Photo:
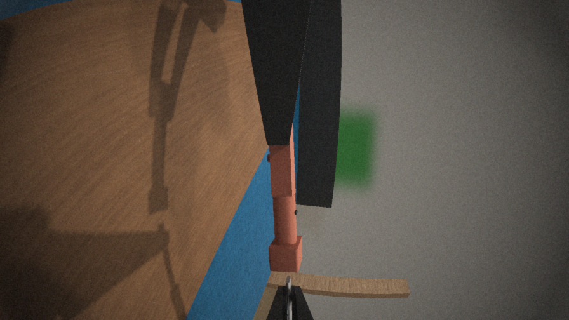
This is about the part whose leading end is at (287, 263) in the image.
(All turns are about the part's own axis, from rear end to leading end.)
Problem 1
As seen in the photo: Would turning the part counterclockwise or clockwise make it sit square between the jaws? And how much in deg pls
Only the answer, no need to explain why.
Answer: 10° counterclockwise
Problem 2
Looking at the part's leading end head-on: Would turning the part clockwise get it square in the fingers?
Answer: Yes
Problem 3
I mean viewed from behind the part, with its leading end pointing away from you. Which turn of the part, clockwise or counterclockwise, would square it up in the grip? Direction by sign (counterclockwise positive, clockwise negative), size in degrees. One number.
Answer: 10
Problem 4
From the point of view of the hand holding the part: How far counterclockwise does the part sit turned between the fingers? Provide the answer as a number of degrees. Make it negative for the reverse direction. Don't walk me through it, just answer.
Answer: -10
